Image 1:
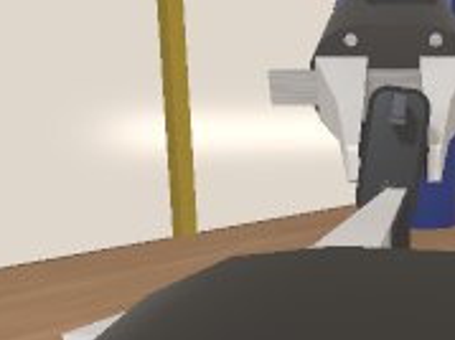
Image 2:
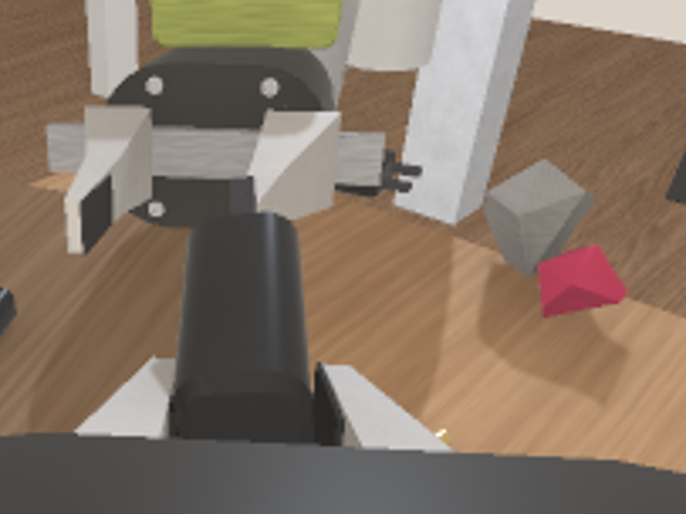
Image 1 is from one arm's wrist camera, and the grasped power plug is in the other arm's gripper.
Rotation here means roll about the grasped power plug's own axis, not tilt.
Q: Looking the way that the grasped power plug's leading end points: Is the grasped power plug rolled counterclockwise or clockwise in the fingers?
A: Counterclockwise
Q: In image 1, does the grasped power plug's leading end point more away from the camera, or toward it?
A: Toward
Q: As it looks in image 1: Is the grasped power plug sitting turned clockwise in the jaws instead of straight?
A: Yes
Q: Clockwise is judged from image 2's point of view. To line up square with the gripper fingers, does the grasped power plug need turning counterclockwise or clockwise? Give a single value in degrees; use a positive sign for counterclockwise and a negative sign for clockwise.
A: -8.5
